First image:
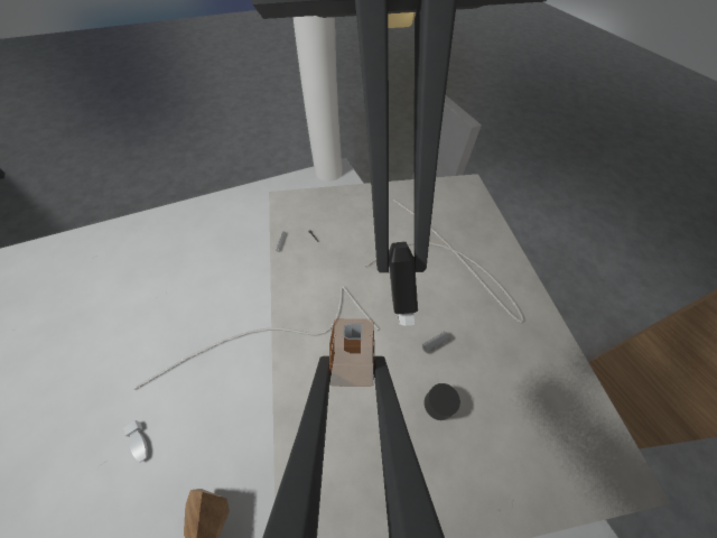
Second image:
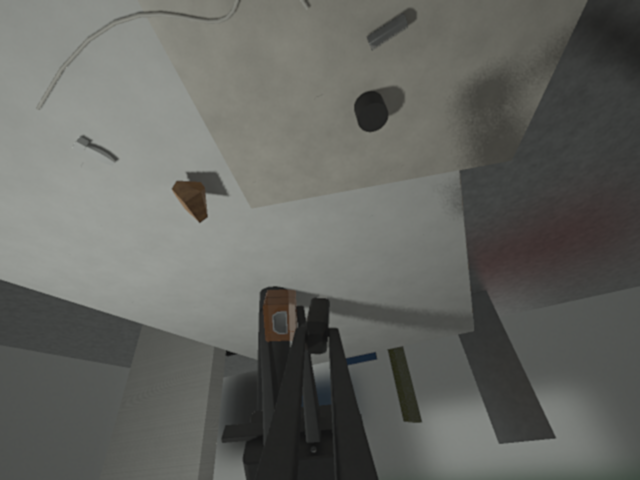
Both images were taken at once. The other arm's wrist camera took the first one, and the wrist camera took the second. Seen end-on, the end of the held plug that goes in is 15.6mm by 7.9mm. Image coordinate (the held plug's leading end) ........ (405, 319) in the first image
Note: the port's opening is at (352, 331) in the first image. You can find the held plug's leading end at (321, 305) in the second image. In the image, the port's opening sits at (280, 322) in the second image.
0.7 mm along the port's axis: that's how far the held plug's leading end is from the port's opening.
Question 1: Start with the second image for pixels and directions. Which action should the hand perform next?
Tilt the held plug's rear end 7° to the right, pivoting on its leading end. Move the held plug 2.84 cm to the left and 1.45 cm further from the camera. Then push it straight in.
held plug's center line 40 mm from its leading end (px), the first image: (400, 250)
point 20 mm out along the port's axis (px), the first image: (353, 295)
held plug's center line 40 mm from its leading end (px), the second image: (315, 341)
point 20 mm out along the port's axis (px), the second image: (277, 340)
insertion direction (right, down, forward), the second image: [-0.05, -0.28, 0.96]
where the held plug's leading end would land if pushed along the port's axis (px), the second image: (320, 305)
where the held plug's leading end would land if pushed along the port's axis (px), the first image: (405, 320)
